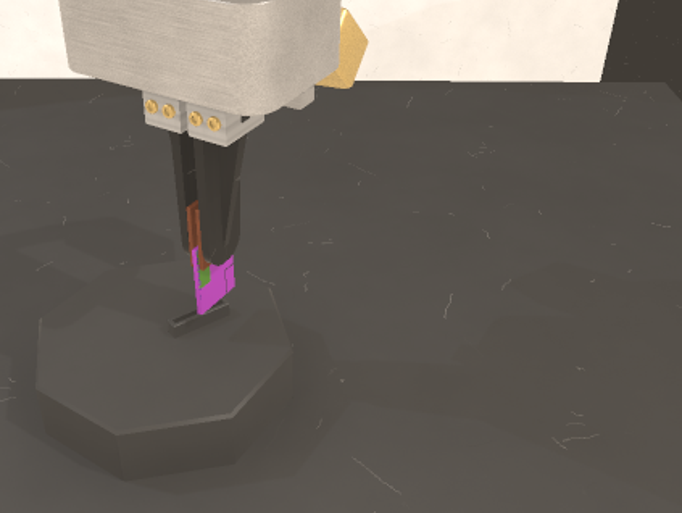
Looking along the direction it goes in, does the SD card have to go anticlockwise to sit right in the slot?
No

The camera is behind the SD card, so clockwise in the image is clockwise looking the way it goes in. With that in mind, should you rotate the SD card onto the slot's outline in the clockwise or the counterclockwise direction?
Rotate it in the clockwise direction.

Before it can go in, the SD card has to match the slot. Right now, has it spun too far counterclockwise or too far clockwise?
counterclockwise

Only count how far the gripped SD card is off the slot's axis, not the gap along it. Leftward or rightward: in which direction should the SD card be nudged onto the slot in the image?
Leftward

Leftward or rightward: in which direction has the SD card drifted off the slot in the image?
Rightward
